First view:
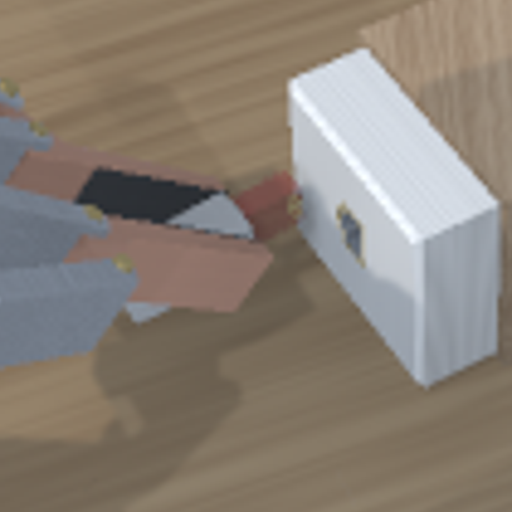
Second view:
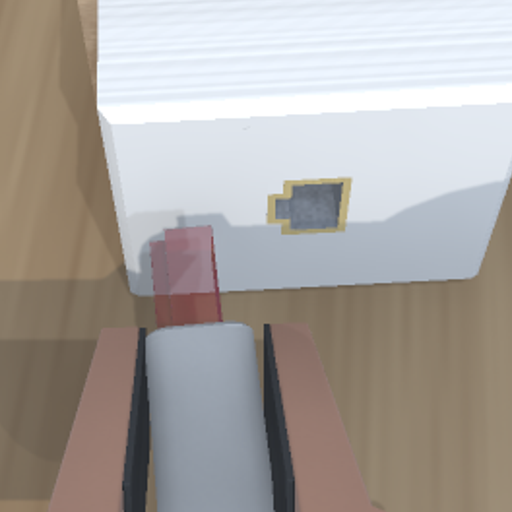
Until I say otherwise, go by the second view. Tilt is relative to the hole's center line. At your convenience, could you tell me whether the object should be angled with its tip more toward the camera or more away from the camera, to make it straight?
Away
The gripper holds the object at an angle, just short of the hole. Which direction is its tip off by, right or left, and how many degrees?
Left, 3 degrees
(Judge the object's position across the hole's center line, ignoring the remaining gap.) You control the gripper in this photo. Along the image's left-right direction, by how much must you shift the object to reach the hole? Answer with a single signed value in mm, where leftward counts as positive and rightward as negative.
-18.6 mm
